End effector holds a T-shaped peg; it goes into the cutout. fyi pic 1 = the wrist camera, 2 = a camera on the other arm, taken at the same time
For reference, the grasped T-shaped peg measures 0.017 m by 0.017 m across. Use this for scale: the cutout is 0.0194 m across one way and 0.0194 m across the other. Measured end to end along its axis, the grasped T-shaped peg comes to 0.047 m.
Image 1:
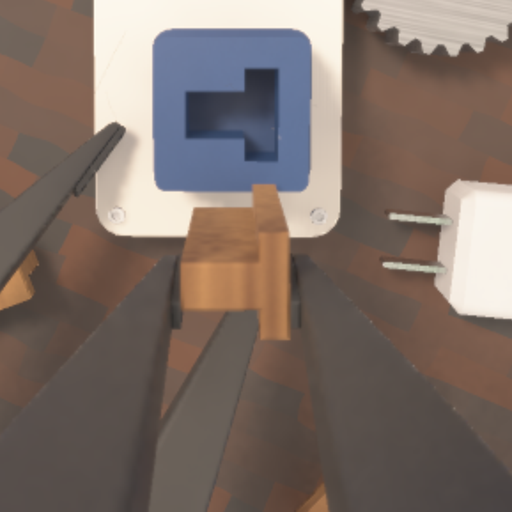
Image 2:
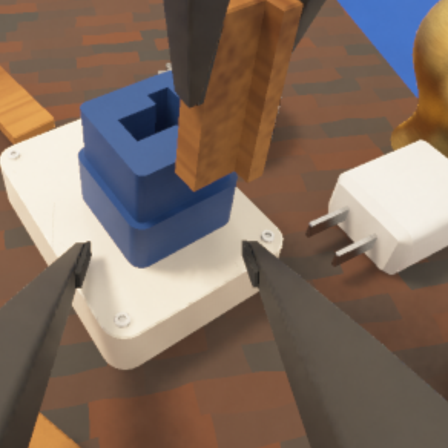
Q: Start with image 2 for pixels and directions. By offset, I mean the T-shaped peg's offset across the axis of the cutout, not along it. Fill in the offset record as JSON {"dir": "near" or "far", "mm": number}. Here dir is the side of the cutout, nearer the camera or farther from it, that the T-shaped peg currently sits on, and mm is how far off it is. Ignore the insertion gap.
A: {"dir": "near", "mm": 17.5}

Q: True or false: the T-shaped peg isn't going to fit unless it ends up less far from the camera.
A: False

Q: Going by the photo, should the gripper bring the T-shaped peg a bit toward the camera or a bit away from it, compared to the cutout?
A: A bit away from the camera, 17.5 mm.

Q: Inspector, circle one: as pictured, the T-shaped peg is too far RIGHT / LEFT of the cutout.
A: Right
